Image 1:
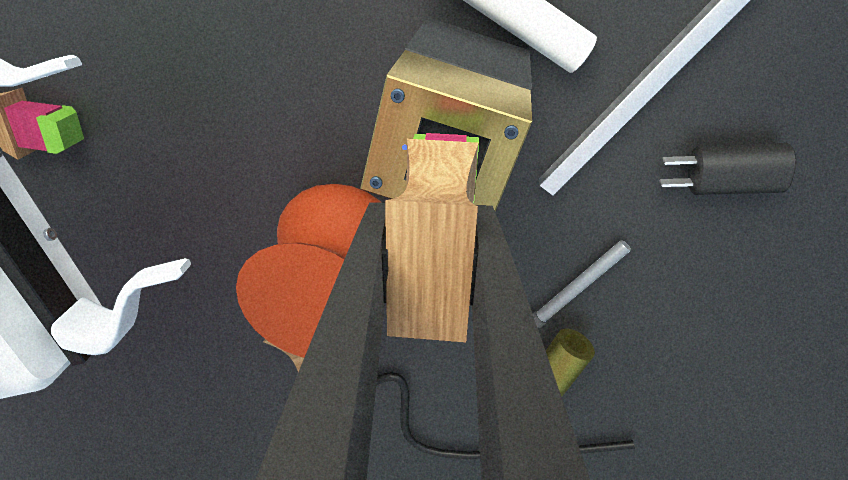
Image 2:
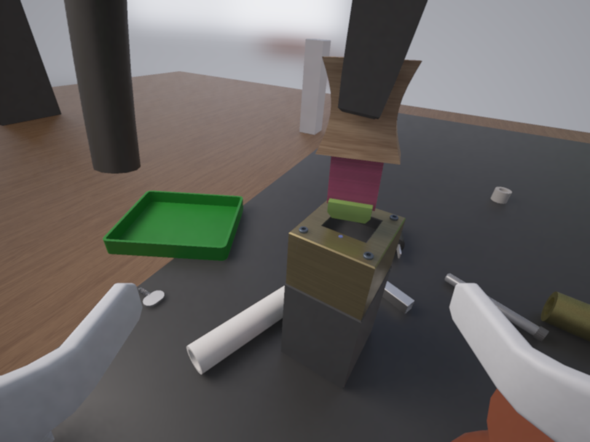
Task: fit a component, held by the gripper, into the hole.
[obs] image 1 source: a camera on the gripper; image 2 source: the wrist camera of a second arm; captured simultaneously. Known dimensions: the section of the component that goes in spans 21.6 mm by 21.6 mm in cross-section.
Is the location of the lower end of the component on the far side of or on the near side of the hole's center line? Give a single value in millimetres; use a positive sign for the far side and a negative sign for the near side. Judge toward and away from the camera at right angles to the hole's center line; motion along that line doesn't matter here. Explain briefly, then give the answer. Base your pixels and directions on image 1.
Image 1: tip at (445,161), hole at (445,160)
Image 2: tip at (350,213), hole at (352,223)
Let g be the gap along the axis, d the offset away from image 1's camera, and s the offset to the right in image 1
s ≈ 0.1 mm
In image 1 it looks 0.3 mm out along the axis: 0.42 g + 0.91 d = 0.3
In image 2 it looks 5.0 mm out along the axis: 0.85 g - 0.13 d + 0.51 s = 5.0
Solving: g = 5.5 mm, d = -2.2 mm
=> -2.2
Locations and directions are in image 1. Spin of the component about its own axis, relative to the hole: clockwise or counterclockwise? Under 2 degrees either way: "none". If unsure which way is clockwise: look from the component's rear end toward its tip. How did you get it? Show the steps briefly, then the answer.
Across its tip, its midline runs from (421,159) to (470,162)
Matched to the hole, that would run from (422,154) to (469,168)
So it's rolled about 14° counterclockwise
=> Counterclockwise
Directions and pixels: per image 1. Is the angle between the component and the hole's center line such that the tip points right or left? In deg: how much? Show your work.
Tip at (445,161)
50 mm back along its center line: (435,229)
If it were straight, that would be at (425,235)
The difference has a component of 8.4 px right
At about 3.66 px/mm, that's 8.4 / 3.66 = 2.3 mm
Its rear end leans asin(2.3 / 50) = 3° that way, so its tip points left
=> Left, 3 degrees
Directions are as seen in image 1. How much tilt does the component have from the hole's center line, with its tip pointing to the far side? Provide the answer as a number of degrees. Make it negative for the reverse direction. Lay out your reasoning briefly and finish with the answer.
If it were straight, the component would be seen about 25° from end-on
It's seen about 22° from end-on
Its rear end leans 25 - 22 = 3° to the near side, so its tip points to the far side
=> 3
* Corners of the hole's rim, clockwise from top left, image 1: (422,118), (489,140), (467,198), (405,178)
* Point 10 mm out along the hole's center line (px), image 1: (442,172)
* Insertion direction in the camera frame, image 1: [0.15, -0.53, 0.83]
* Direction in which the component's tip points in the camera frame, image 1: [0.09, -0.50, 0.86]
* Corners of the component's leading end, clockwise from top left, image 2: (337,204), (368,209), (365,223), (331,217)
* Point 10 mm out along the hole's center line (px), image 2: (355,207)
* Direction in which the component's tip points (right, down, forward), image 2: [-0.03, 0.87, 0.50]
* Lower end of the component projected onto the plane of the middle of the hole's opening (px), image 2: (348,221)
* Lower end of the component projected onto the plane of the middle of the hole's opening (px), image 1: (447,154)
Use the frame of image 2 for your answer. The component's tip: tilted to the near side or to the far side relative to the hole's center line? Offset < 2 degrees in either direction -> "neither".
Near side
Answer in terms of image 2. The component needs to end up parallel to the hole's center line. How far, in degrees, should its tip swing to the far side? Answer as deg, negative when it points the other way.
3
